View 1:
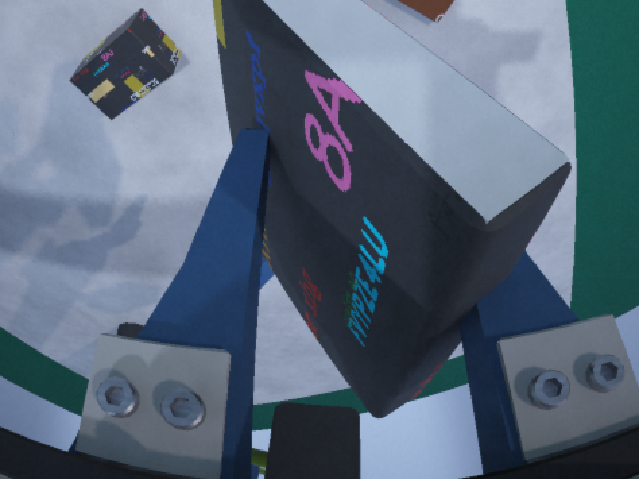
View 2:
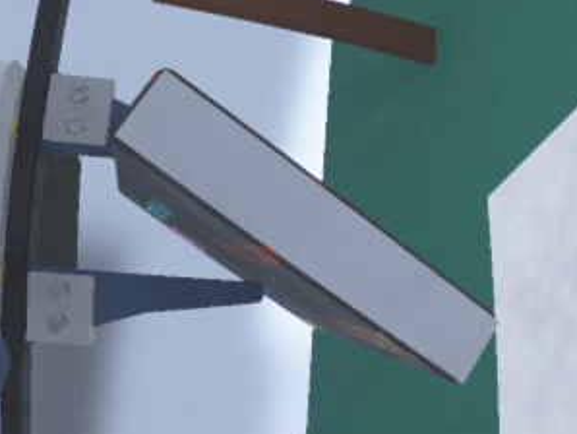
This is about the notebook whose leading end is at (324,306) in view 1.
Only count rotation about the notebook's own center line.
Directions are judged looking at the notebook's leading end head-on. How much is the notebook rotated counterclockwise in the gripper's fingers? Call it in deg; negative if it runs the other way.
-30.6

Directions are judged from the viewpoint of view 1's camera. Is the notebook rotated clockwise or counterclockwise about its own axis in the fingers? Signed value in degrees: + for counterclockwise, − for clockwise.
30.6

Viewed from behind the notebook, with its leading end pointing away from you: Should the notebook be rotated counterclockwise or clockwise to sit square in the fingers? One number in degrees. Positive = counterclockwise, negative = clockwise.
-30.6

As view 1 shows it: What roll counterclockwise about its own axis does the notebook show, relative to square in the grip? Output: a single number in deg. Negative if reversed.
30.6

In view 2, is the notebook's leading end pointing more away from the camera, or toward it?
Toward
